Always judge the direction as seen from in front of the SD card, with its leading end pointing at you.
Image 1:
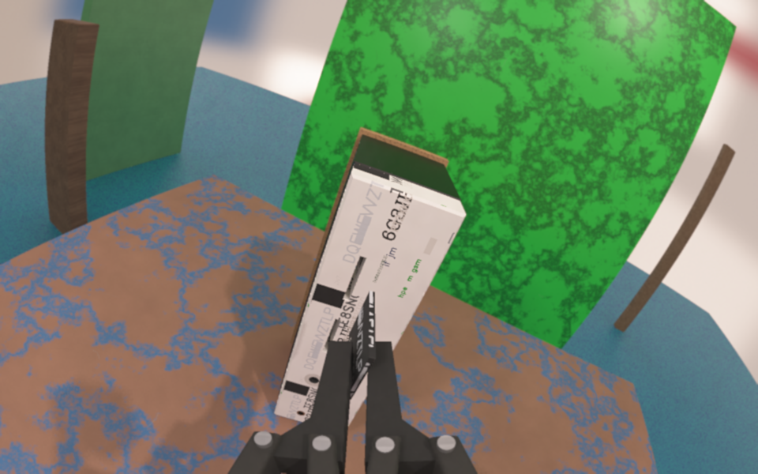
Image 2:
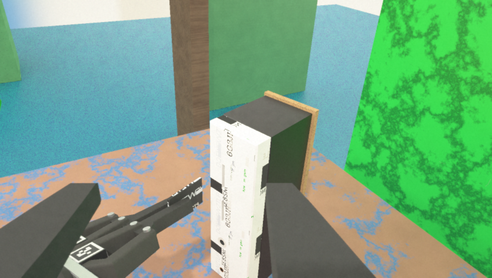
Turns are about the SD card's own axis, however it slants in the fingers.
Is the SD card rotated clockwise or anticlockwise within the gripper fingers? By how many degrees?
Anticlockwise, 21 deg

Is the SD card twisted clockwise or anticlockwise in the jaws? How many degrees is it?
Anticlockwise, 21 deg
